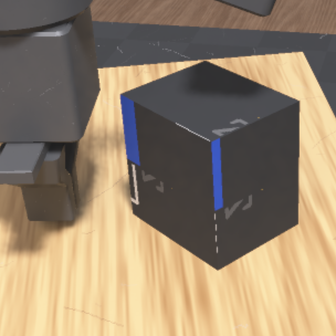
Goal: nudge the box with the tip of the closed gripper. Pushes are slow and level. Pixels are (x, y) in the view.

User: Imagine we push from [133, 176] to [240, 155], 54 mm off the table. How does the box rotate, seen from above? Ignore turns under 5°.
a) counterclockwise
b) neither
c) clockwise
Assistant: a
